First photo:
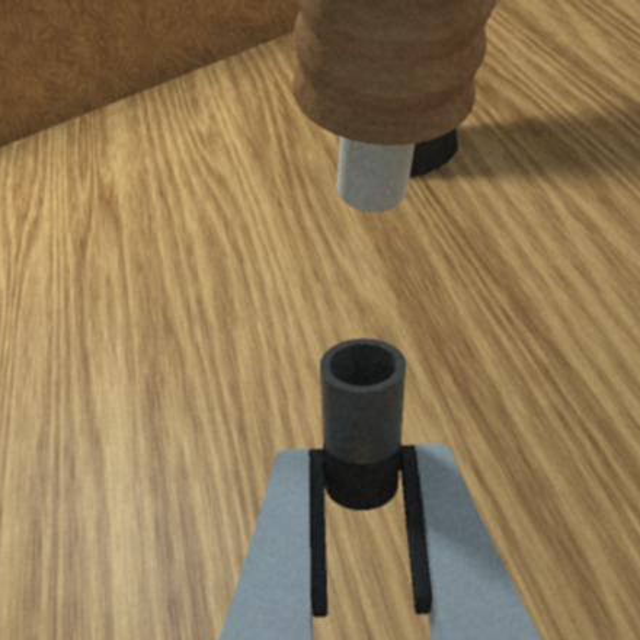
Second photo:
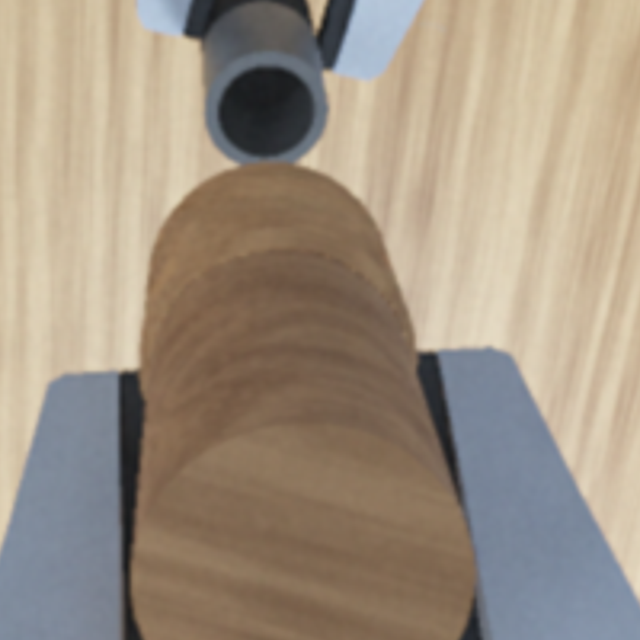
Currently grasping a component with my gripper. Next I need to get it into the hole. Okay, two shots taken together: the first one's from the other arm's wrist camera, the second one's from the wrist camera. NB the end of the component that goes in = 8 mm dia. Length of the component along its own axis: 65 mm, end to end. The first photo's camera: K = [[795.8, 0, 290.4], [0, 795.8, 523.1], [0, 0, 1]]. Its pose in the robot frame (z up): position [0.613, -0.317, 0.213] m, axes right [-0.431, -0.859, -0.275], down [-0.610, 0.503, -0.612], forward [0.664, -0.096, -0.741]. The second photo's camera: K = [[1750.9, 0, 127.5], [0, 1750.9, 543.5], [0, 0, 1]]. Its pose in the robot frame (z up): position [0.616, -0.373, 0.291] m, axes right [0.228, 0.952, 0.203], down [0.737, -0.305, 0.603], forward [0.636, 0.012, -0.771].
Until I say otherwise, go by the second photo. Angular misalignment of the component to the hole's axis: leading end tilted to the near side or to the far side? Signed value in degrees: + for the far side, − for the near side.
11.9
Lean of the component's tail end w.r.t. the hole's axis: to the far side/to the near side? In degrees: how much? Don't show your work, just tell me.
11.9° to the near side
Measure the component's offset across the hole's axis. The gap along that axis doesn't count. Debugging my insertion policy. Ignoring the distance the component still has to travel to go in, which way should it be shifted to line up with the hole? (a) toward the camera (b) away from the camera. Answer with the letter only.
a
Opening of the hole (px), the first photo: (362, 364)
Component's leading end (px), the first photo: (371, 190)
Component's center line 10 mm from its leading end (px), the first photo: (381, 107)
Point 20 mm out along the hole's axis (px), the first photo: (364, 225)
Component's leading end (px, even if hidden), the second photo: (263, 241)
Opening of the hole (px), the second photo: (266, 112)
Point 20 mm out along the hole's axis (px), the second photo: (277, 206)
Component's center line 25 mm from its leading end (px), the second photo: (274, 334)
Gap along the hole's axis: 23.3 mm
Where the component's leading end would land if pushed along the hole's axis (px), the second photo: (251, 127)
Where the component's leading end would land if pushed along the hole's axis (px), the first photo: (368, 355)
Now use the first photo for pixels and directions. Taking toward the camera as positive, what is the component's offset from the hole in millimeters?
-1.9 mm
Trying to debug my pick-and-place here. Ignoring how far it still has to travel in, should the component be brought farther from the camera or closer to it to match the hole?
Closer
